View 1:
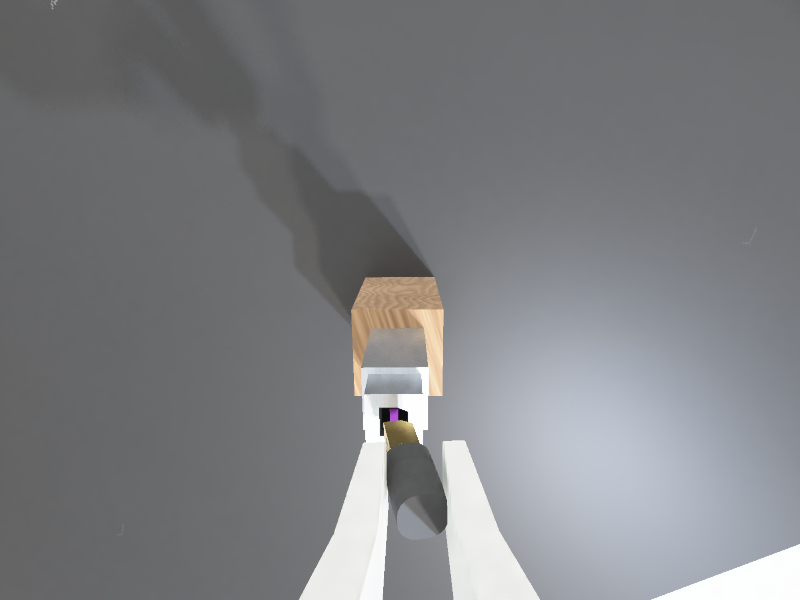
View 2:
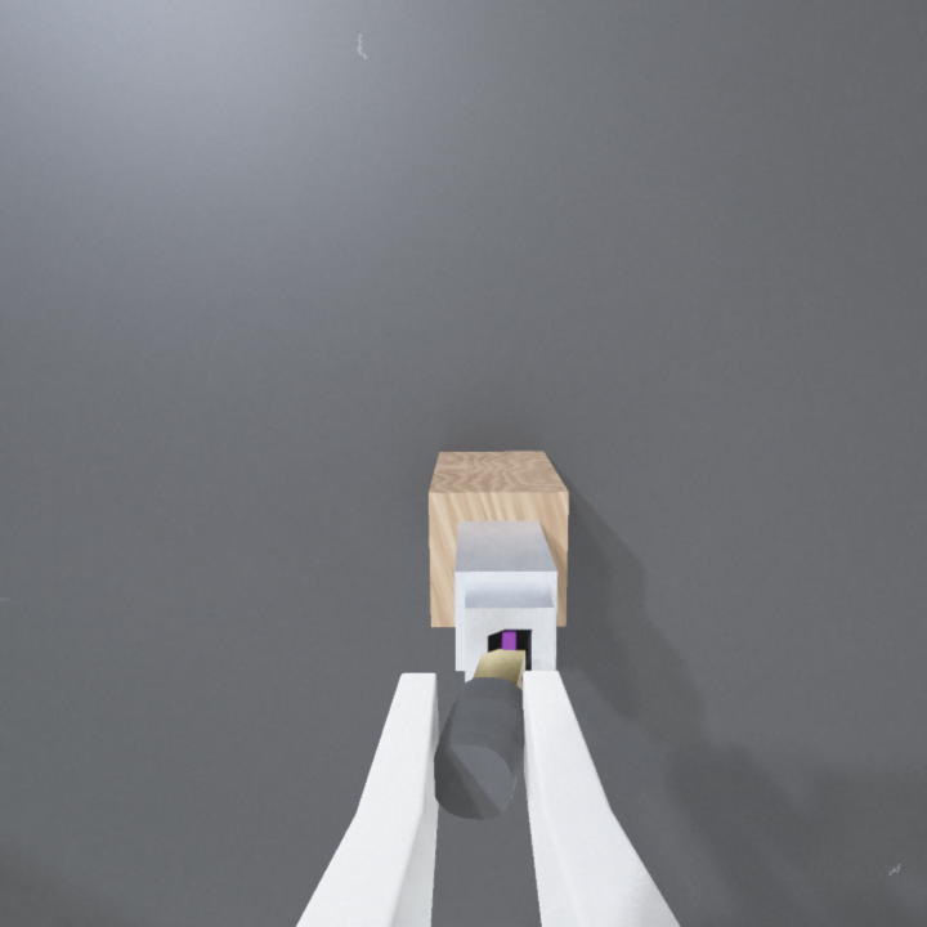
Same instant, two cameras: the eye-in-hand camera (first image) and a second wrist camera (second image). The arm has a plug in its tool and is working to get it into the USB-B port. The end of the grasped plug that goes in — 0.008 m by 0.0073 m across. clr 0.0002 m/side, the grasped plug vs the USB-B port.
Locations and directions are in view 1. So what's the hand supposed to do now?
Tilt the plug's tail end 10.4° left, pivoting on its tip. Move the plug 1 mm left. Then guide it straight in.
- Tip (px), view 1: (398, 434)
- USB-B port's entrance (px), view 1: (393, 421)
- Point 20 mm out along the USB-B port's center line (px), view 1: (391, 466)
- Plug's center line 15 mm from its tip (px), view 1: (409, 470)
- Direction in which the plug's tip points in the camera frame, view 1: [-0.17, -0.26, 0.95]
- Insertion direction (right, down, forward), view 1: [0.01, -0.26, 0.97]
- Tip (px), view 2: (503, 672)
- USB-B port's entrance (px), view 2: (509, 651)
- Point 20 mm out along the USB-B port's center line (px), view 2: (516, 712)
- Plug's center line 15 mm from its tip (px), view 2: (489, 719)
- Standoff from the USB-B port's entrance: 7 mm
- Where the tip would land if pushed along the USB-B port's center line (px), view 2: (501, 653)
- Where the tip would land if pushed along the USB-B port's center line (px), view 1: (398, 420)
